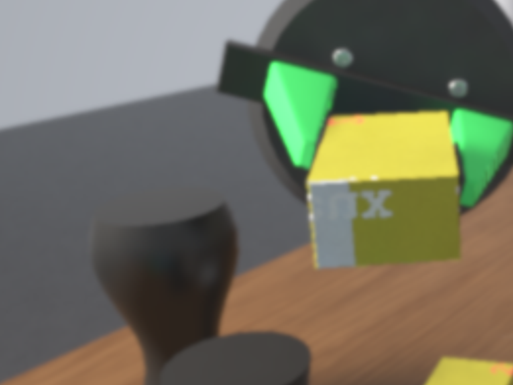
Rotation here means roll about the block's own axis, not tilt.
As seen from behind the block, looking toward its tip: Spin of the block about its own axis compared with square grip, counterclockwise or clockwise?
Clockwise

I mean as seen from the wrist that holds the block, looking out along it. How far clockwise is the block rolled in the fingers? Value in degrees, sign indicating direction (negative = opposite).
18
